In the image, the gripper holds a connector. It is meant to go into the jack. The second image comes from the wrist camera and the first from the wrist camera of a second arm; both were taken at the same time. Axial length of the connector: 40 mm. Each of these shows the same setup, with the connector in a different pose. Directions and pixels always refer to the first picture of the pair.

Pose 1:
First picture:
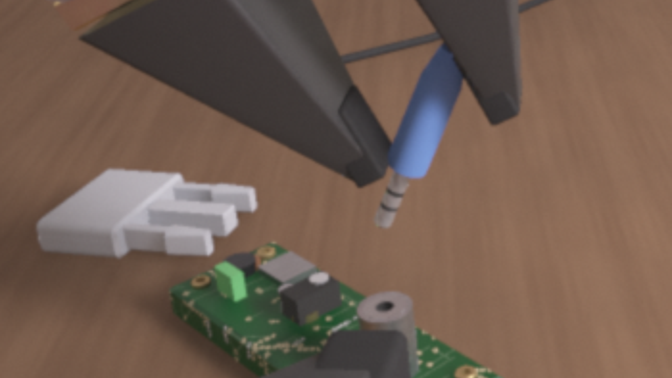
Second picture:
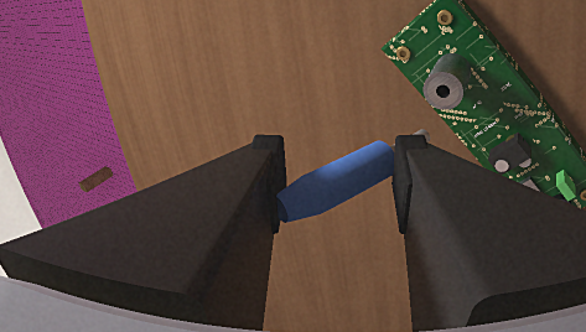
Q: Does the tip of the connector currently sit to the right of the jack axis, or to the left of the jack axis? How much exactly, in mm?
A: 1.1 mm right
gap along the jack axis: 16.3 mm

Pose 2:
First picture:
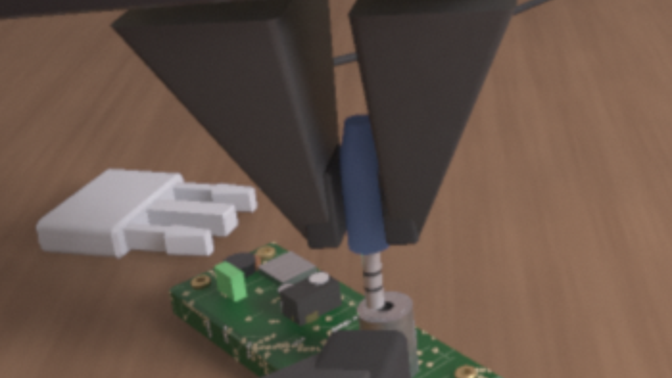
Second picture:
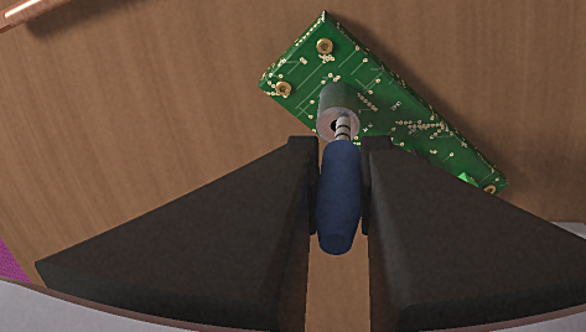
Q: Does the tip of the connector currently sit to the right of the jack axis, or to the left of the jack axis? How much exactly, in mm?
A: 1.9 mm left
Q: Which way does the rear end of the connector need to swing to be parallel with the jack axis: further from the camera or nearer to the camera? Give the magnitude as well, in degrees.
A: 0 deg
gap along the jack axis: 1.5 mm
